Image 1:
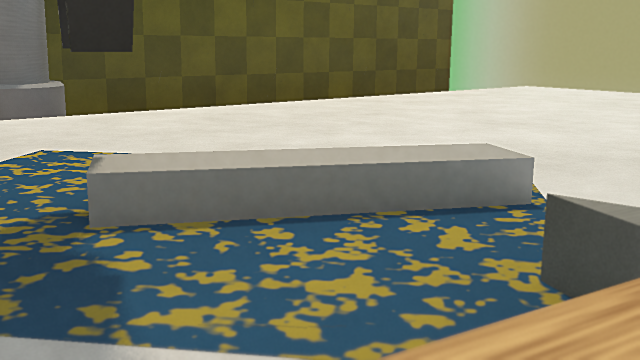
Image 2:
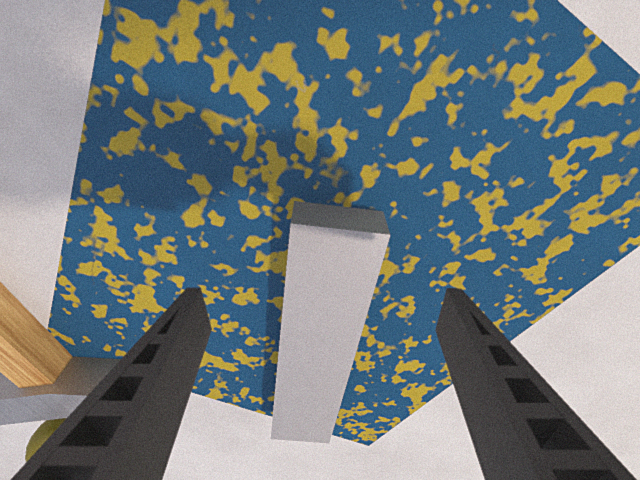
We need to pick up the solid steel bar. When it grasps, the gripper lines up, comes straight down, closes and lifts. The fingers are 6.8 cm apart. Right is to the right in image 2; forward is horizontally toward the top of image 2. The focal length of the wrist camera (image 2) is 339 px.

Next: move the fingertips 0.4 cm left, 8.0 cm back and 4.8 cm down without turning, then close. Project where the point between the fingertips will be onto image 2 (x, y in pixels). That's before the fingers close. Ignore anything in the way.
(314, 350)

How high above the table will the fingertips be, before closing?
1.0 cm

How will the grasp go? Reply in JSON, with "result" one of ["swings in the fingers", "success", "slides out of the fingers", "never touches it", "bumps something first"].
{"result": "success"}

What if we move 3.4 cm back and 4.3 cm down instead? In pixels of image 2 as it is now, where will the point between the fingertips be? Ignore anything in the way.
(322, 293)

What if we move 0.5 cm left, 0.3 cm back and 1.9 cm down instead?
(309, 275)

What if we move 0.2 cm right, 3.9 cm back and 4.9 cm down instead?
(328, 292)

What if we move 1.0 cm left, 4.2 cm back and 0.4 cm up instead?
(295, 404)

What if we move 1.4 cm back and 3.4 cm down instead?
(323, 271)

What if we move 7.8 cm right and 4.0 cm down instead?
(525, 235)

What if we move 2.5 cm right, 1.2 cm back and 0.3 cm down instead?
(401, 330)
